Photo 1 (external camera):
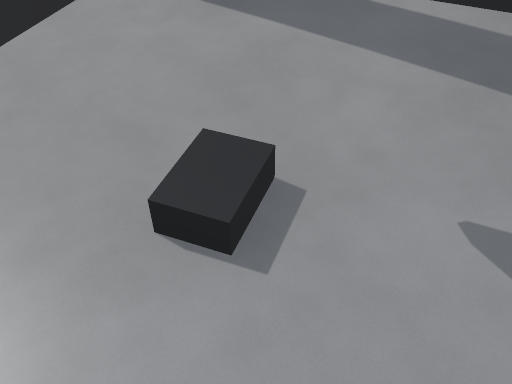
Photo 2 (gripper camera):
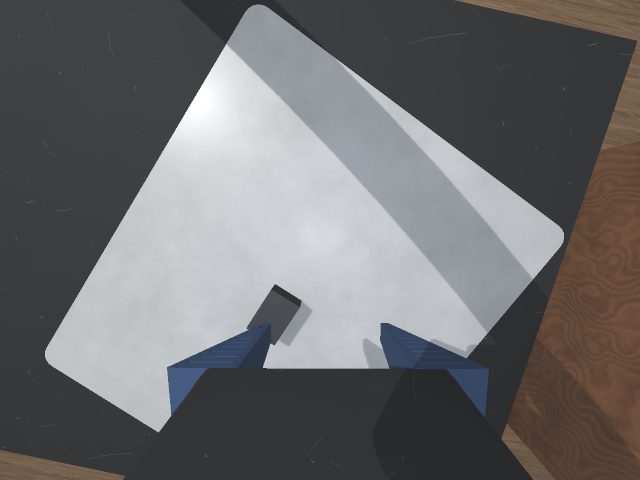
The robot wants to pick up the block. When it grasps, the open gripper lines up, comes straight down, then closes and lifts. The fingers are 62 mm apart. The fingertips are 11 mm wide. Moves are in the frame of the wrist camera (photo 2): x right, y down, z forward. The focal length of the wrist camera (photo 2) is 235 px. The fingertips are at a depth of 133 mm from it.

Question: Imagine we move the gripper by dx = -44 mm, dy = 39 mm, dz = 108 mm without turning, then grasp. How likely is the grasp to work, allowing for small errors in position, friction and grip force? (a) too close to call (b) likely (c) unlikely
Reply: a

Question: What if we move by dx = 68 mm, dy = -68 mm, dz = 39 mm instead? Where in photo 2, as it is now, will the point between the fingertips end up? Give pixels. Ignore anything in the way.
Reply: [416, 218]

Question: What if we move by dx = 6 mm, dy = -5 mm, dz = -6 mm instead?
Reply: [336, 327]

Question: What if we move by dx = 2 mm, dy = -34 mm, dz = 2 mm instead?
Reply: [328, 272]
